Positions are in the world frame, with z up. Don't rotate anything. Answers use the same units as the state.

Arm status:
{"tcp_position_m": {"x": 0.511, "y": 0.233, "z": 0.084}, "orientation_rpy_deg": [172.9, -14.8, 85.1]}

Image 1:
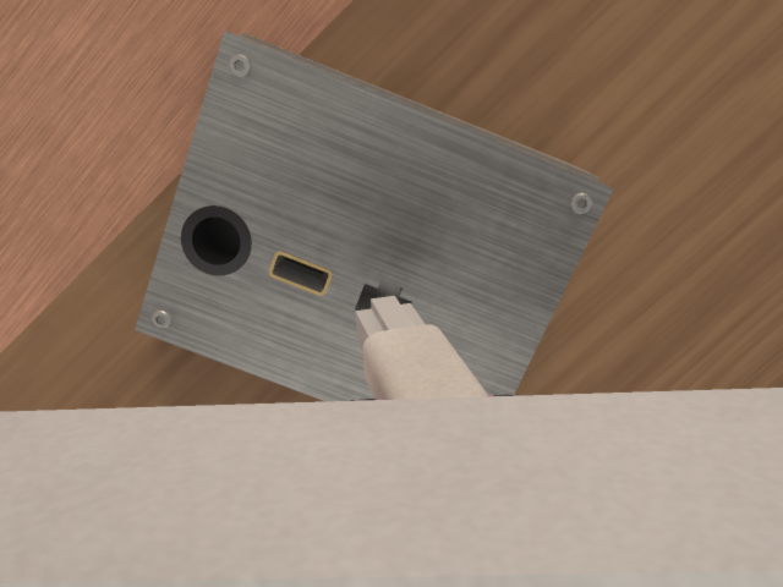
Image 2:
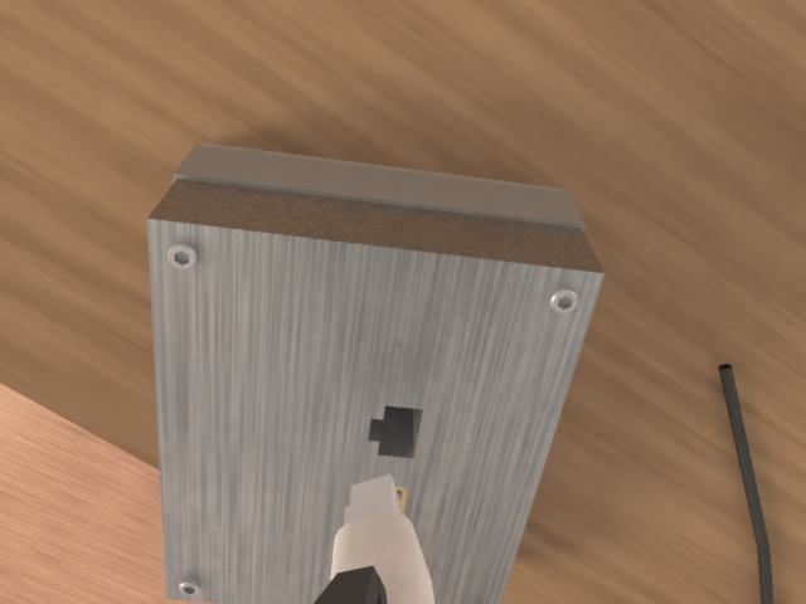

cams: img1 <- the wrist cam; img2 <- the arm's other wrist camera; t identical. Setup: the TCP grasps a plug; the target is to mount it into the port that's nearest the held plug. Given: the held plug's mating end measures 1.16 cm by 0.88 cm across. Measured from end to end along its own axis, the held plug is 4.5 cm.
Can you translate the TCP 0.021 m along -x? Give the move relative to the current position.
{"x": -0.021, "y": 0.000, "z": 0.000}
